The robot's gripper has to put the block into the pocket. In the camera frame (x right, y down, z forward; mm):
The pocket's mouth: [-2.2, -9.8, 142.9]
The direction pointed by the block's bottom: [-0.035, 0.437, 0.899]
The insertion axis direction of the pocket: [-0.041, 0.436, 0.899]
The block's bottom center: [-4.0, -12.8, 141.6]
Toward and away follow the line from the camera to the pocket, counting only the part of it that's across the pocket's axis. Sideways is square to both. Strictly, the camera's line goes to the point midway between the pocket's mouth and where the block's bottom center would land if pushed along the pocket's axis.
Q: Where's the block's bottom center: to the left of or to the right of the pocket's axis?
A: Left
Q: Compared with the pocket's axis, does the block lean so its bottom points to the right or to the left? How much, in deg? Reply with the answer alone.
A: 0°
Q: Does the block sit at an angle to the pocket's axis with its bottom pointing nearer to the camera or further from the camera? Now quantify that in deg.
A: 0°
